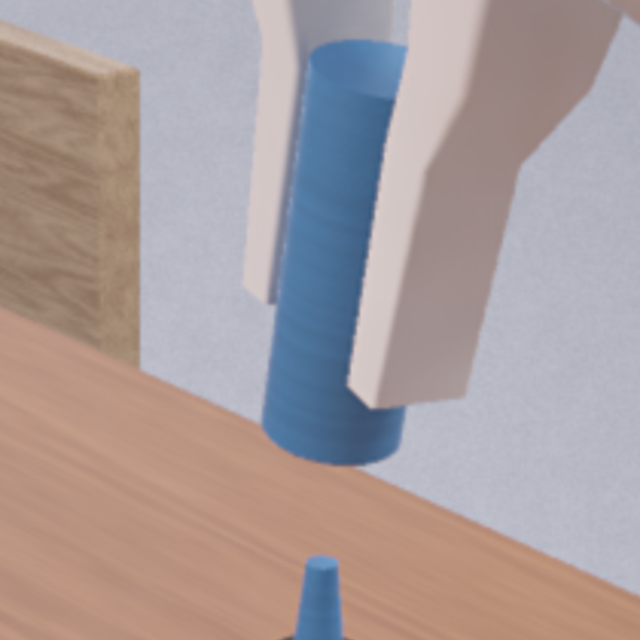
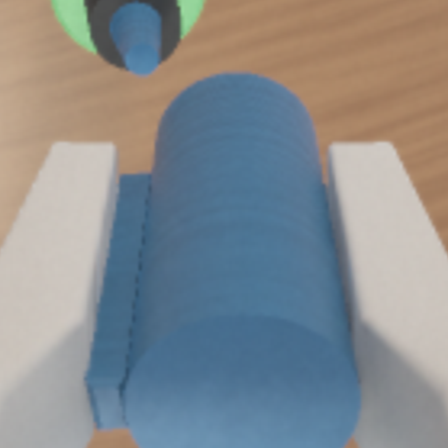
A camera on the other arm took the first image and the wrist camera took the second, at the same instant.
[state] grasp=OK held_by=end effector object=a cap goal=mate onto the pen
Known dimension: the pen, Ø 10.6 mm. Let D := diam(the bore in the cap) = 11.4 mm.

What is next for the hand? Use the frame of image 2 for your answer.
Swing the cap's rear end 7.8° right, pivoting on its leading end. Move the cap 6.1 mm left and 6.3 mm towards the camera. Then slide it straight on.
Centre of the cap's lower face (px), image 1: [330, 432]
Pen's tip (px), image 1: [322, 562]
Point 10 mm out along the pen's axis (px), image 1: [325, 466]
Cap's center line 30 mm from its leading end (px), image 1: [375, 141]
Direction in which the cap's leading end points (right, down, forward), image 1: [-0.16, 0.78, 0.61]
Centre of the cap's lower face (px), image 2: [236, 144]
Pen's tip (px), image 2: [142, 59]
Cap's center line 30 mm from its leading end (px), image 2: [241, 344]
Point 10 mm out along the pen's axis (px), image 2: [149, 98]
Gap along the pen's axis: 9.9 mm
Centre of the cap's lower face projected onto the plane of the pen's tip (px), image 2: [221, 103]
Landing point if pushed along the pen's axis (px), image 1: [327, 525]
